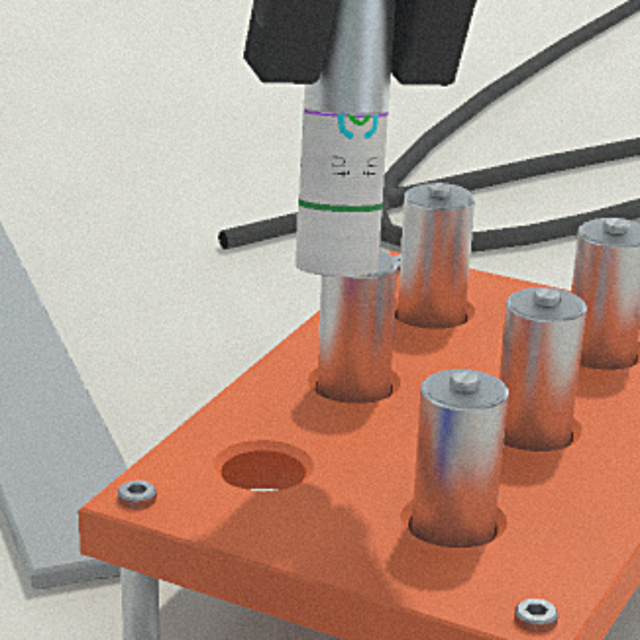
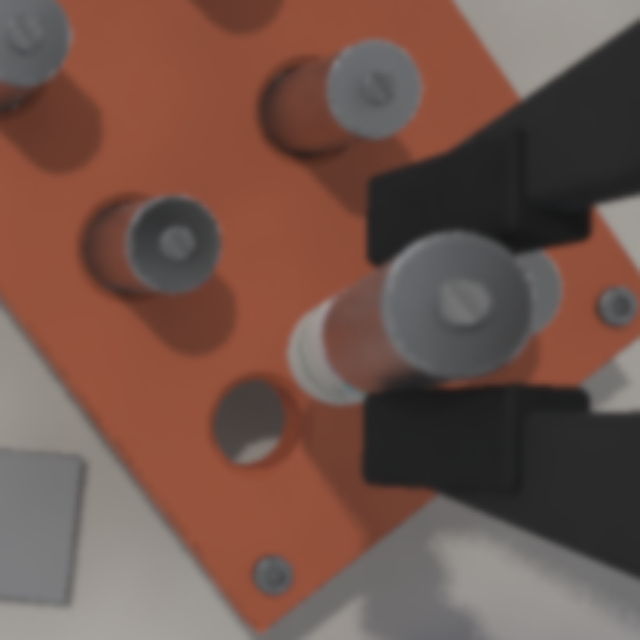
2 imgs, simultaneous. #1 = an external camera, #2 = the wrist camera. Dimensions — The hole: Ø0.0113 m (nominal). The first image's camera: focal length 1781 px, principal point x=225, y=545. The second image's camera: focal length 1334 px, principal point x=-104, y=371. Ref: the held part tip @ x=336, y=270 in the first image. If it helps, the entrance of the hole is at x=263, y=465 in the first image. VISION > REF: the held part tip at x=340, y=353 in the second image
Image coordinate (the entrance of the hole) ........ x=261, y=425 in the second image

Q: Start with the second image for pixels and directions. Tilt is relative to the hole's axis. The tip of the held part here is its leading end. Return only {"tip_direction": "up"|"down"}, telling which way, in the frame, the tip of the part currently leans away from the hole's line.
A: {"tip_direction": "down"}
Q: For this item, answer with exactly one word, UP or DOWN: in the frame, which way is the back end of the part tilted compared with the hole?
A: UP
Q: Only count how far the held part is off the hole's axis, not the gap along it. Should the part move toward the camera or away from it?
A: away
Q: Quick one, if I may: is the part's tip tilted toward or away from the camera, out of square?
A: Away
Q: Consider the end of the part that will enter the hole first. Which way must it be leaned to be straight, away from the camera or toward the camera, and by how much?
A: Toward the camera, 14°
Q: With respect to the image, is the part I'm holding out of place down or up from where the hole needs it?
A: up
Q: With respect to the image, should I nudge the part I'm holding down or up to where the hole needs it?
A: down
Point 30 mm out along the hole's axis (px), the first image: x=266, y=254
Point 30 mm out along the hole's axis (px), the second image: x=366, y=458
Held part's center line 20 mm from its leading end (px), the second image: x=383, y=336
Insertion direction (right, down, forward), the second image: [-0.08, -0.07, 0.99]
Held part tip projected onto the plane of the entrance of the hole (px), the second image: x=253, y=342
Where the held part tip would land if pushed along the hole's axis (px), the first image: x=329, y=446
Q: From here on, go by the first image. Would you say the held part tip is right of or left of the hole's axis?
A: Right
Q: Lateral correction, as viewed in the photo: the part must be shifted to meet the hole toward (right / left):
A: Left
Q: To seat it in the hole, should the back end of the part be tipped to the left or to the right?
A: left
